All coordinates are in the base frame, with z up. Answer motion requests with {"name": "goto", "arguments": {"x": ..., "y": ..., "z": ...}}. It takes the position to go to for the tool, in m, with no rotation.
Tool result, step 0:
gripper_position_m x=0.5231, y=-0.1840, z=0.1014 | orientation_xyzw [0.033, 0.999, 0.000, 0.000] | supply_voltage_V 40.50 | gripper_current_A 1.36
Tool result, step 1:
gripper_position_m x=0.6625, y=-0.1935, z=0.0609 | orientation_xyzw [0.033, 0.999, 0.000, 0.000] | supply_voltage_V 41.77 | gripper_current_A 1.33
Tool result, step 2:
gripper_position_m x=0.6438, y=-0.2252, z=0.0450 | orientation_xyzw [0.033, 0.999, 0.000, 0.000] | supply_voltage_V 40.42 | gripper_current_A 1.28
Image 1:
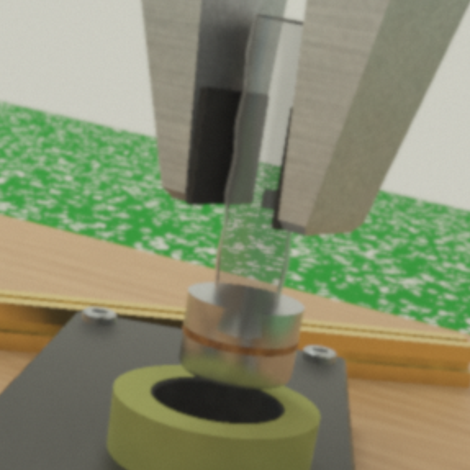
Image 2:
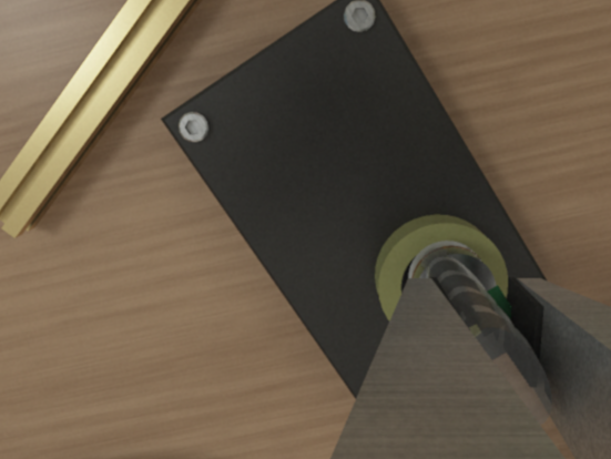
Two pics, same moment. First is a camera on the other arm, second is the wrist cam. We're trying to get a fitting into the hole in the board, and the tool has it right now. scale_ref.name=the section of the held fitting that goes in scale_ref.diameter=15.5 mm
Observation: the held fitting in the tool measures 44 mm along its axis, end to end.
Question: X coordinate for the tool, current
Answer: 0.6438
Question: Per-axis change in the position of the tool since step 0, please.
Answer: x=0.1207, y=-0.0412, z=-0.0564
